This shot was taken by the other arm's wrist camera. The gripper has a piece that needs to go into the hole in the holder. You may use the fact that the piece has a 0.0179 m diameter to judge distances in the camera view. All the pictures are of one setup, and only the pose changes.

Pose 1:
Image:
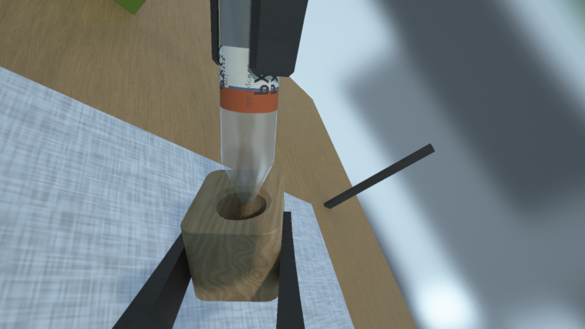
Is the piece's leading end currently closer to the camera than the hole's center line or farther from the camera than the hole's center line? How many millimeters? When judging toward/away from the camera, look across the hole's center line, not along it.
closer, 2.5 mm

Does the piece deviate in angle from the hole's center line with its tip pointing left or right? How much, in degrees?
left, 4.9°

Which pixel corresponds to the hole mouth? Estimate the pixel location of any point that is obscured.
[241, 201]

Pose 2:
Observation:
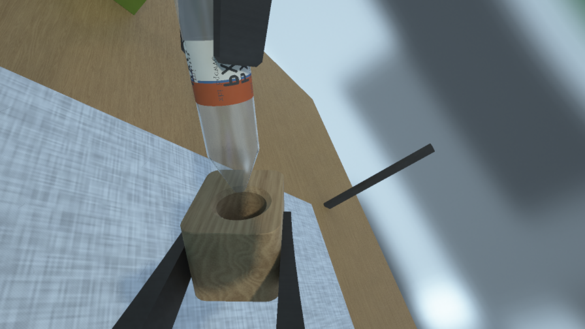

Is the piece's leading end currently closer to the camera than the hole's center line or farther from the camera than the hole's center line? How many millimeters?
farther, 1.9 mm

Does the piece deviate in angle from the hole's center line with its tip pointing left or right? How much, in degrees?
right, 3.4°

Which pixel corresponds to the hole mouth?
[241, 201]

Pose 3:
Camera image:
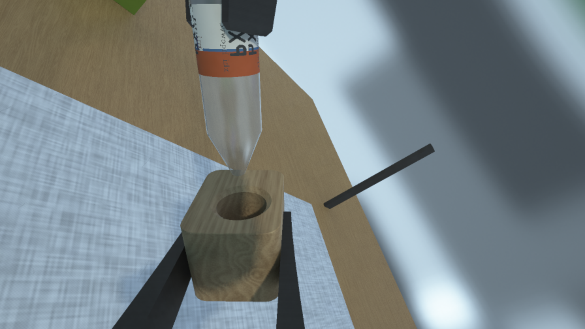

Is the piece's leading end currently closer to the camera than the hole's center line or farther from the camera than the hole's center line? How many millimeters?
farther, 0.2 mm

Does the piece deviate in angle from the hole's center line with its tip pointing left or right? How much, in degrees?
0.0°

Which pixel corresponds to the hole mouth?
[241, 201]

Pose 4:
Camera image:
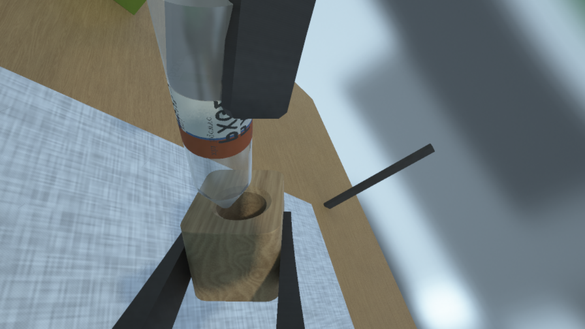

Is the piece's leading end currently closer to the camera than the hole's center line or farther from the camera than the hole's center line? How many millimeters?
closer, 3.8 mm

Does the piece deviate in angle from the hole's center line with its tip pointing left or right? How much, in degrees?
left, 0.9°

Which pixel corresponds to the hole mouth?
[241, 201]

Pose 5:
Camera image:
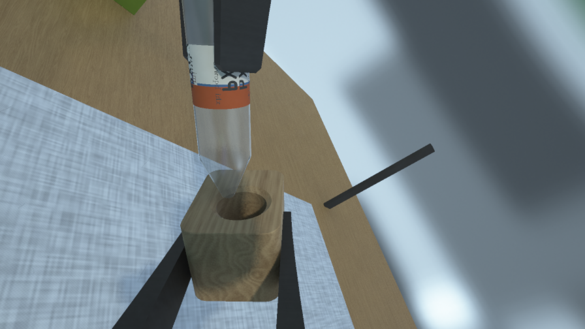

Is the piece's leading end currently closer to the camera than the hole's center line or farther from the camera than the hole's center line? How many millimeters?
farther, 2.3 mm

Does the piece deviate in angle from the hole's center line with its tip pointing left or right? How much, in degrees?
left, 2.1°

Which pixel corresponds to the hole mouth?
[241, 201]

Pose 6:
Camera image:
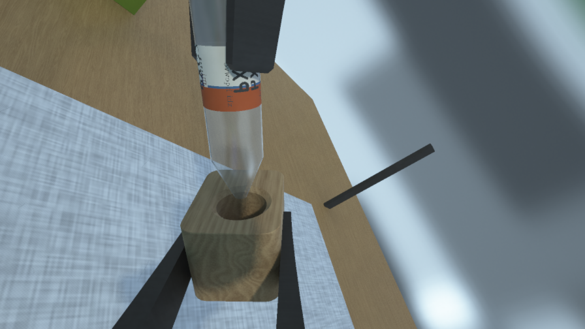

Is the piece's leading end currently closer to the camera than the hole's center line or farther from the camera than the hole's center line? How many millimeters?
0.0 mm

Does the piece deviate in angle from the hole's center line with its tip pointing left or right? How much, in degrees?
0.0°

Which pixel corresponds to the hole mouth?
[241, 201]

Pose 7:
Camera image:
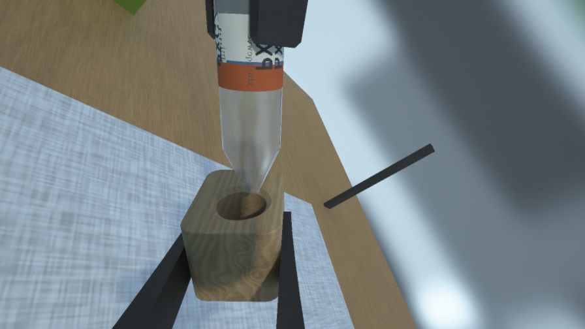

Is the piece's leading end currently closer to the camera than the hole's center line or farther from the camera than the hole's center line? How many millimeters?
closer, 8.5 mm

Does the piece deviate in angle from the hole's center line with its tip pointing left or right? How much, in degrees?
left, 2.7°

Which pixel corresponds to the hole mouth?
[241, 201]

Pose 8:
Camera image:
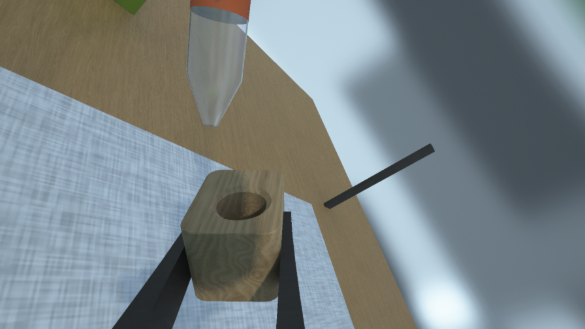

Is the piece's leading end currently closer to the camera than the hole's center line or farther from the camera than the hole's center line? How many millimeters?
farther, 6.6 mm

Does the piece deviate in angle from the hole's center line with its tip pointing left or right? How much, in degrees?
left, 11.3°

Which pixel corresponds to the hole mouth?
[241, 201]
